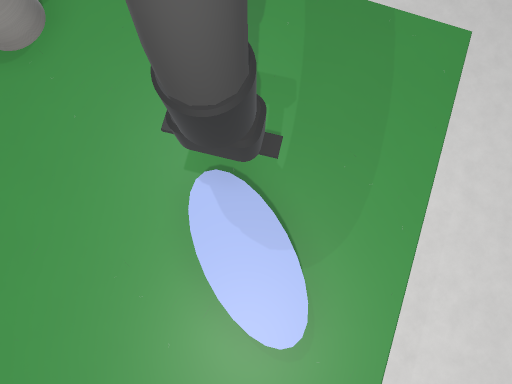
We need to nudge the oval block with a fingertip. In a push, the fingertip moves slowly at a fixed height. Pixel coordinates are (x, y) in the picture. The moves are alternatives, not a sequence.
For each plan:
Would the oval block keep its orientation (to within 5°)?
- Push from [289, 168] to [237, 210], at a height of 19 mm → No.
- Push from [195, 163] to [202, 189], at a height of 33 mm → Yes.
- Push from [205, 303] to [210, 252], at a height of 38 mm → No.
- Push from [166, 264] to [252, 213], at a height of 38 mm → No.
